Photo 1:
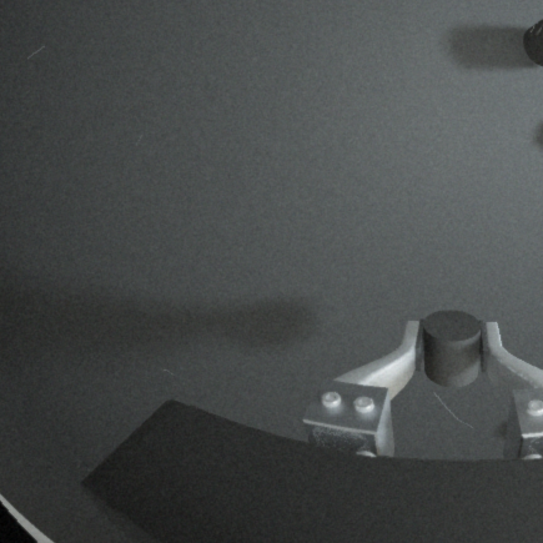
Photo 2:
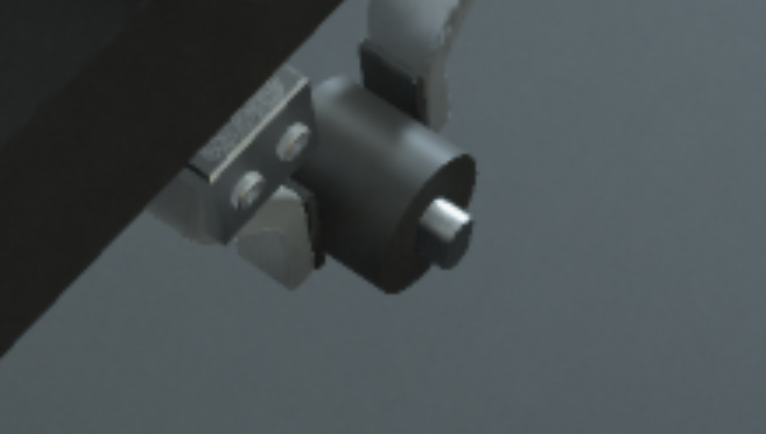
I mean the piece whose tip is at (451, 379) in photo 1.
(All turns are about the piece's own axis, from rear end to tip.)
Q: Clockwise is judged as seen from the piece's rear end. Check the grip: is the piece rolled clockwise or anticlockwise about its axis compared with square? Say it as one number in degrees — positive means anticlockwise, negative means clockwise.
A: 17
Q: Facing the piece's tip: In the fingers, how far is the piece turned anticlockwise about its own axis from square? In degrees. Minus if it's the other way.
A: -17
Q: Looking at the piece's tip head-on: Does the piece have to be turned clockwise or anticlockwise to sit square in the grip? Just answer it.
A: Anticlockwise
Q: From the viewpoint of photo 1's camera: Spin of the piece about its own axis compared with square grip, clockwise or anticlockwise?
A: Anticlockwise
